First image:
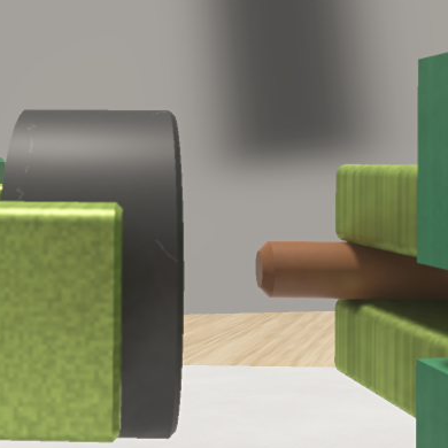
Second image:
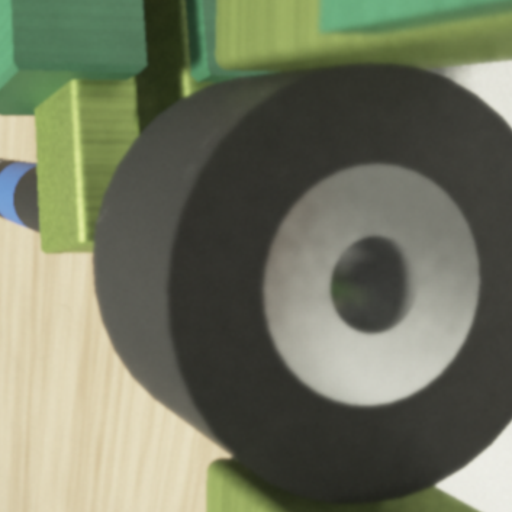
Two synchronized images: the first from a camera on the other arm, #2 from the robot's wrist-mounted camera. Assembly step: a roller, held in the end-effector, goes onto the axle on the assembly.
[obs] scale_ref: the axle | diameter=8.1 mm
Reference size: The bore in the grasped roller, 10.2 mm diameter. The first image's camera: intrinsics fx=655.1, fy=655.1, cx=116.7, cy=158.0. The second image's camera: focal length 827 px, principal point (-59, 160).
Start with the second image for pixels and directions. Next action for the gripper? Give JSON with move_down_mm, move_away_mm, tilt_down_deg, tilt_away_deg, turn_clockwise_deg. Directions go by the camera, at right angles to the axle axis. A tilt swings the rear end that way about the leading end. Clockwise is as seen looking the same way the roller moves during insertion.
{"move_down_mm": 0.0, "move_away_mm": 0.0, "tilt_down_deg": 0, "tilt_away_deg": 0, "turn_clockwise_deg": 0}
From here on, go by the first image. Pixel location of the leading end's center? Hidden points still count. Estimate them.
(172, 267)
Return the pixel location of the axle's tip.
(258, 269)
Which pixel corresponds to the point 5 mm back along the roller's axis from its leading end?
(137, 267)
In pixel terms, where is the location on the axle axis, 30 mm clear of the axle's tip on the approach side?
(50, 266)
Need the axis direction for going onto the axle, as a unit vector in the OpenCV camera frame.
[1.00, 0.01, -0.02]
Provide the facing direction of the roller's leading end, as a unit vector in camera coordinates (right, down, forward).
[1.00, 0.01, -0.02]
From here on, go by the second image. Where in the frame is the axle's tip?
(210, 242)
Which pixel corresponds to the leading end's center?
(259, 254)
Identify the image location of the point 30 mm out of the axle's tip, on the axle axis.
(352, 279)
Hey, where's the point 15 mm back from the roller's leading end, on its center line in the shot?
(336, 275)
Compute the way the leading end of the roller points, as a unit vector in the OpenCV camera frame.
[-0.18, -0.04, 0.98]
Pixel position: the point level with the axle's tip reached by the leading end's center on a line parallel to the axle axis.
(210, 242)
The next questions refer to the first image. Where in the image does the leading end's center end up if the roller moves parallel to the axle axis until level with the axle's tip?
(258, 269)
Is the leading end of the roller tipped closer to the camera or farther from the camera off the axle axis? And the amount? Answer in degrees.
0 degrees
